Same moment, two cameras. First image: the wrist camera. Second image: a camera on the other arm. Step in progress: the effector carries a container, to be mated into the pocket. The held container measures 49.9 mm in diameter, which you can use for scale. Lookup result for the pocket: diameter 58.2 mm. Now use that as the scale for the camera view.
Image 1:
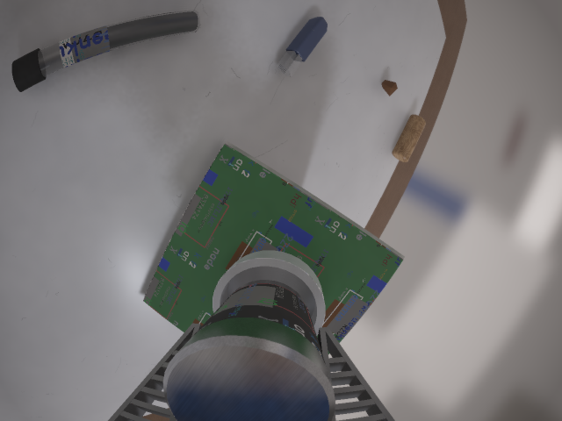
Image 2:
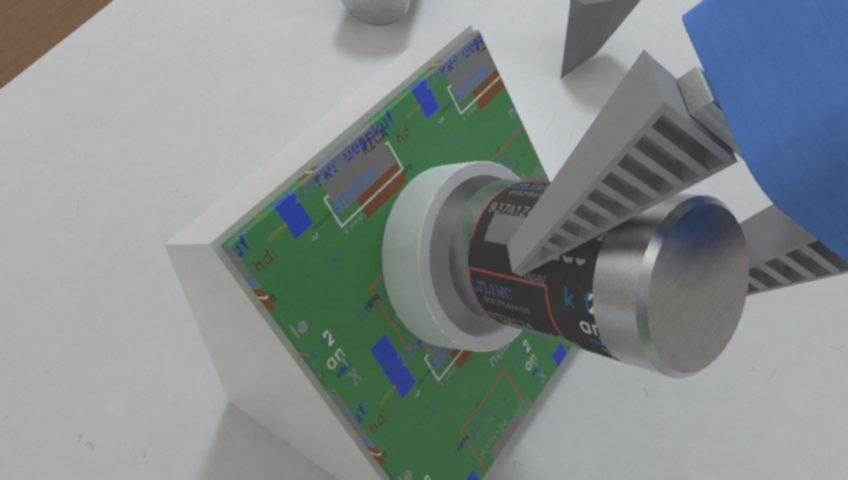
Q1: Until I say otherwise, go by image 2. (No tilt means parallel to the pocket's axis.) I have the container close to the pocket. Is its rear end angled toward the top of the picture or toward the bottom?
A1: Bottom

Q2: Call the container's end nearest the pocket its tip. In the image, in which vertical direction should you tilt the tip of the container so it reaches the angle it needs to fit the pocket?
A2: Down

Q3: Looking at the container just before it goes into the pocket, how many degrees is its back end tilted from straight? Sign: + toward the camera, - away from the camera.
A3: +6°

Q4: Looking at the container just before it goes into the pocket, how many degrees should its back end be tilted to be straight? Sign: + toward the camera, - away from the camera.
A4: -6°

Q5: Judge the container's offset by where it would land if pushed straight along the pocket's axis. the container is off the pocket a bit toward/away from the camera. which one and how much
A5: away, 1 mm

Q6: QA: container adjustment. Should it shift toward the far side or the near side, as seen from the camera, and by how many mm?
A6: Near side, 1 mm
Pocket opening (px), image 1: [267, 312]
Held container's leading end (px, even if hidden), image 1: [266, 320]
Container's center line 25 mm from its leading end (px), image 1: [262, 338]
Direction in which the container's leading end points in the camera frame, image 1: [0.02, 0.10, 1.00]
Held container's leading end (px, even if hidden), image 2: [501, 249]
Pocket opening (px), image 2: [488, 256]
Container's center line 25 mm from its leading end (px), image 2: [552, 259]
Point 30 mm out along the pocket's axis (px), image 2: [556, 257]
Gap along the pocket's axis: 5 mm
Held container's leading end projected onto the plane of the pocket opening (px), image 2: [490, 249]
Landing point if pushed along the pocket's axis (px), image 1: [267, 316]
